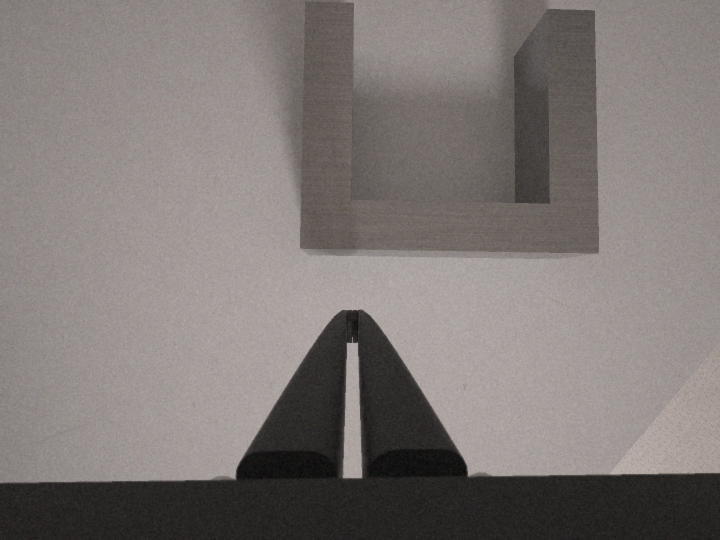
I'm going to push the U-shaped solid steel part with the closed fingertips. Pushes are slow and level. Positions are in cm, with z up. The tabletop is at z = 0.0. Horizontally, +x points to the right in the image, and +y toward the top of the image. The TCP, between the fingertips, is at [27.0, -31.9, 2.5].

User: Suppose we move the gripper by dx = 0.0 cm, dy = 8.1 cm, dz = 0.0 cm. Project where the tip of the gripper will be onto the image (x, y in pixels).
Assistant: [353, 152]

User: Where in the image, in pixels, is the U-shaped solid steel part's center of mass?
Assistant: [441, 167]

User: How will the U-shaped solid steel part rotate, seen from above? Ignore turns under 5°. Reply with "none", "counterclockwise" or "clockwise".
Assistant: clockwise
